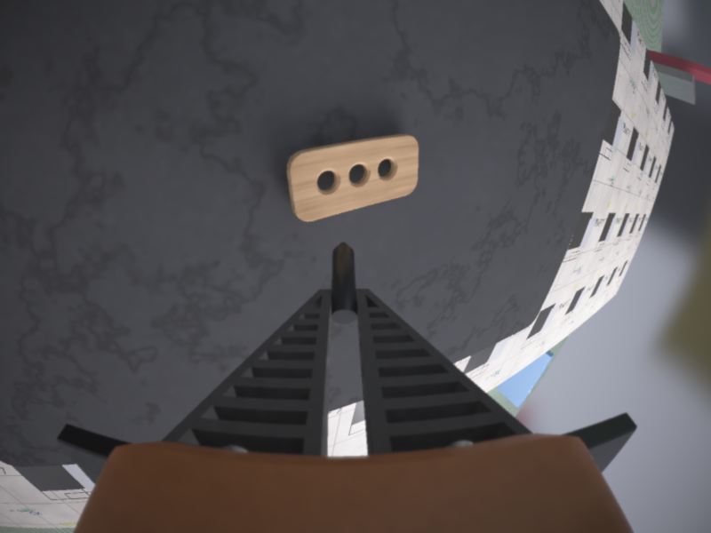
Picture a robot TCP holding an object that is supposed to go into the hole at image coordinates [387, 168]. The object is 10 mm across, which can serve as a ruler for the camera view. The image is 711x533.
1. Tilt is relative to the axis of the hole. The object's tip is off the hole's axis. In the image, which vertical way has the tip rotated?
Up
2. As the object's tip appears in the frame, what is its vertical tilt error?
Tip tilted up
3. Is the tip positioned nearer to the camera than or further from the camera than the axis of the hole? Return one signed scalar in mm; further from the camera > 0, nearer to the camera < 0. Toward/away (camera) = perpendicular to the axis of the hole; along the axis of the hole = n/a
-7
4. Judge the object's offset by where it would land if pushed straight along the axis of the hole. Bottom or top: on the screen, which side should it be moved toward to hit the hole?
top
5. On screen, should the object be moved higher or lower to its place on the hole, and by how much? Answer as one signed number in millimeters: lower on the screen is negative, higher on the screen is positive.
+42 mm
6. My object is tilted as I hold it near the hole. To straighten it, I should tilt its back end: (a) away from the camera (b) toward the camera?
a
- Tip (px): (343, 244)
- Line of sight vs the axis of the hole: 38°
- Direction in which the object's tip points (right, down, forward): [-0.04, -0.74, 0.67]
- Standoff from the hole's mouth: 12 mm
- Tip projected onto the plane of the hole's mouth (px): (332, 234)
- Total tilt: 31°
